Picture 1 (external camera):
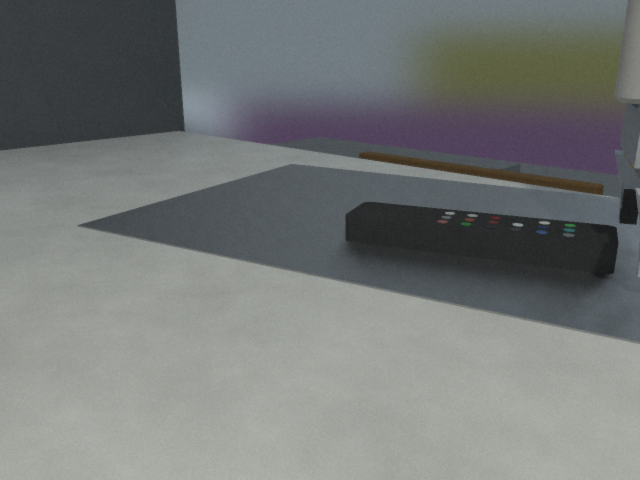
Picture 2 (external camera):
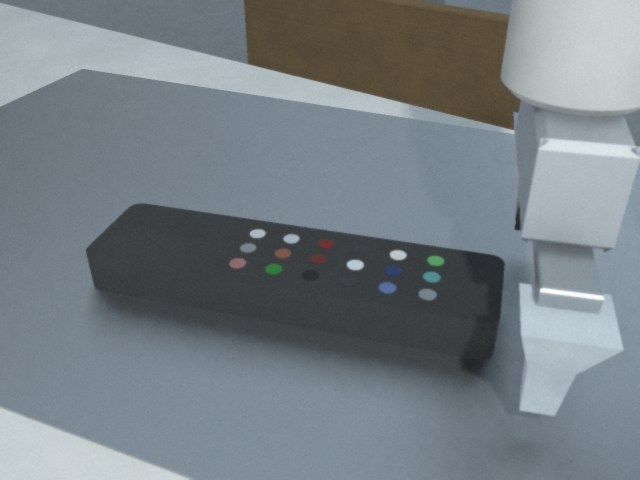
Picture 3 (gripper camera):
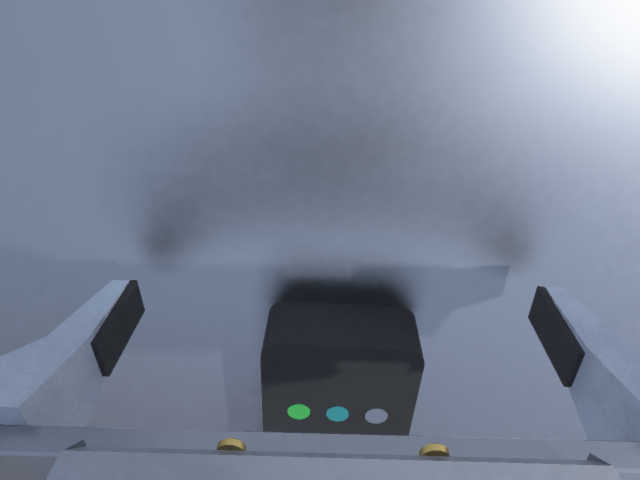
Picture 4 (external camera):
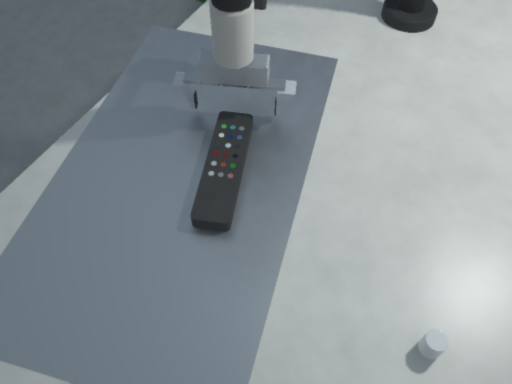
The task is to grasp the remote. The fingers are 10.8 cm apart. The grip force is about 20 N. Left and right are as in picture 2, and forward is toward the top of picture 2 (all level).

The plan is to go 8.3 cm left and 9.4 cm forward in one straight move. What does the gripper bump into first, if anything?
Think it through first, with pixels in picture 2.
Path of the gripper's tip: [530, 301] to [323, 190]
Height above the table: 1.2 cm to 1.2 cm
After 5.1 cm, a finger hits the remote at [437, 314].
Answer: The remote
